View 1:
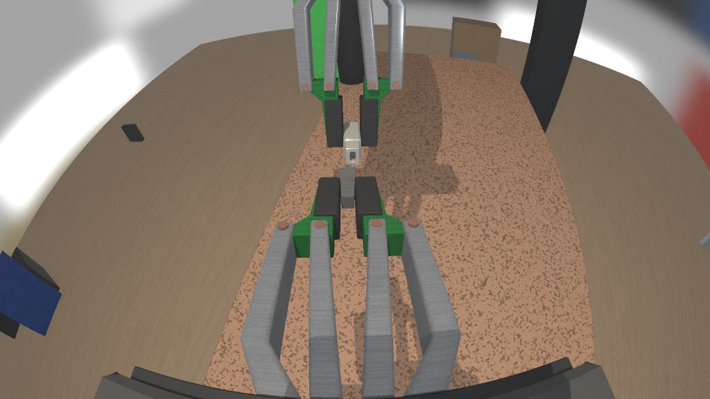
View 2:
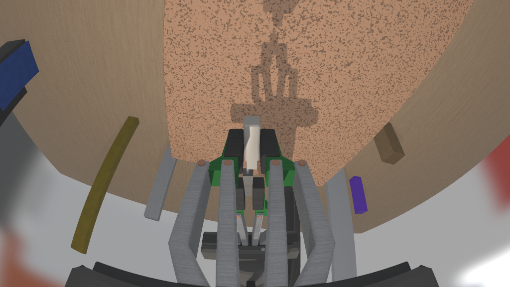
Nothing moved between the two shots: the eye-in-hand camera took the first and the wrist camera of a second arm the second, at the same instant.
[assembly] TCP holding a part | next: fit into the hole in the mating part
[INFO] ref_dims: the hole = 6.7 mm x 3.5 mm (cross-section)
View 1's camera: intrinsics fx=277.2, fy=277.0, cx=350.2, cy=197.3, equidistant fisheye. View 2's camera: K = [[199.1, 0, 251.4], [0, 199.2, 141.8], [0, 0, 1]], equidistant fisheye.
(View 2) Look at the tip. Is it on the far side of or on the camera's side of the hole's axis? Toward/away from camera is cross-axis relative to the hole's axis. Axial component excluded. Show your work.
View 2: tip at (247,164), hole at (251,164)
View 1: tip at (347,168), hole at (352,156)
Let g be the gap along the axis, d the offset away from view 2's camera, and s the offset to the right in view 2
s ≈ -3.4 mm
In view 2 it looks -0.4 mm out along the axis: 0.73 g - 0.68 d - 0.01 s = -0.4
In view 1 it looks 6.9 mm out along the axis: 0.47 g + 0.88 d + 0.03 s = 6.9
Solving: g = 4.6 mm, d = 5.5 mm
So: Far side
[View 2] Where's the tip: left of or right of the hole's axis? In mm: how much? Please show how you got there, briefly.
Tip at (247,164), hole at (251,164)
Gap along the axis ≈ 4.5 mm
Pushed straight in, it lands at (247,160)
Its miss has a component of 4.1 px left
Scale that way ≈ 1.21 px/mm
Offset = 4.1 / 1.21 = 3.4 mm
So: Left, 3.4 mm
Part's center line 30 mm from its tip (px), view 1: (347,194)
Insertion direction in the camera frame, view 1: [-0.01, -0.60, 0.80]
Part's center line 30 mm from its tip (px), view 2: (248,188)
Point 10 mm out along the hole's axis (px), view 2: (251,173)
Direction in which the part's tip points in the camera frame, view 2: [-0.01, -0.84, -0.54]
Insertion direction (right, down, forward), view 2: [0.00, -0.80, -0.59]
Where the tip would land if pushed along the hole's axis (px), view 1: (347,164)
